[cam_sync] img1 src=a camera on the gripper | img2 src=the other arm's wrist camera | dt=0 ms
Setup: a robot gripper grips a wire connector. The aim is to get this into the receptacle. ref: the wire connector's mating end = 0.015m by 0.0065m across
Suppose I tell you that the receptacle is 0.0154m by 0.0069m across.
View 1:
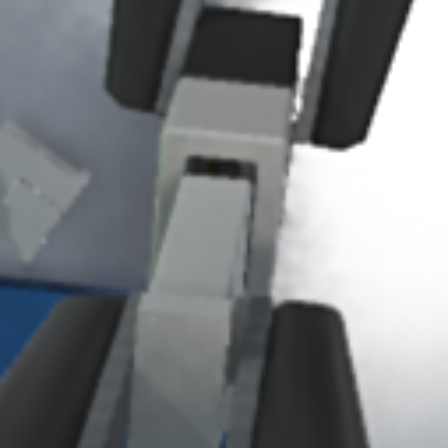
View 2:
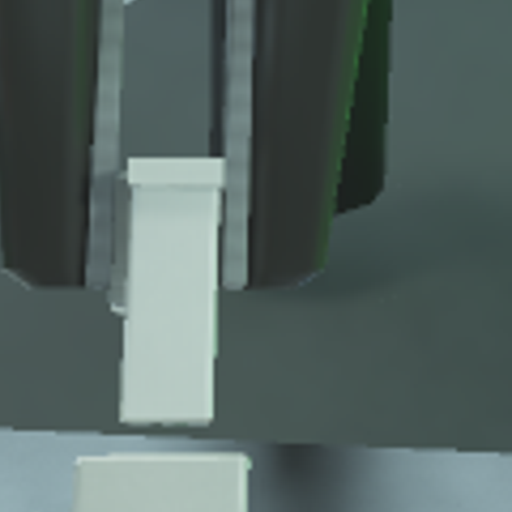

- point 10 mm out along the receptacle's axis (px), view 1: (198, 307)
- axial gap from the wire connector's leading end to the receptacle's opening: 2.7 mm

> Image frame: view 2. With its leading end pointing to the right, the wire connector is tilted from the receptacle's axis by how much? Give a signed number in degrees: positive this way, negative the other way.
0

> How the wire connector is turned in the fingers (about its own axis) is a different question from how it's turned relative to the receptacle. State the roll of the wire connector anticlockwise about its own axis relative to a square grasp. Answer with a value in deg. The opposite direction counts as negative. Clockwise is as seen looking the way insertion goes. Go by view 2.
-3
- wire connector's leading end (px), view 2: (167, 424)
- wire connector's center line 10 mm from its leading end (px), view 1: (193, 326)
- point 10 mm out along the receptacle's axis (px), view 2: (172, 324)
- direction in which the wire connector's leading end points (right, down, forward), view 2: [0.01, 0.95, -0.33]

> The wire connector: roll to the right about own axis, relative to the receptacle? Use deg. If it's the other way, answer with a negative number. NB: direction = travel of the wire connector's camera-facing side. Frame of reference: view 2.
1
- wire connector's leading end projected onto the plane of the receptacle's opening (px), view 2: (166, 461)
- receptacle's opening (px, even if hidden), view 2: (166, 461)
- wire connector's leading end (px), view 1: (211, 248)
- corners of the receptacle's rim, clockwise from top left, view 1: (185, 154), (259, 161), (244, 300), (173, 293)
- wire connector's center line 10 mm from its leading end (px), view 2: (173, 289)
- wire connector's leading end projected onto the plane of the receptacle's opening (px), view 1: (215, 228)
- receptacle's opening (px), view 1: (215, 228)
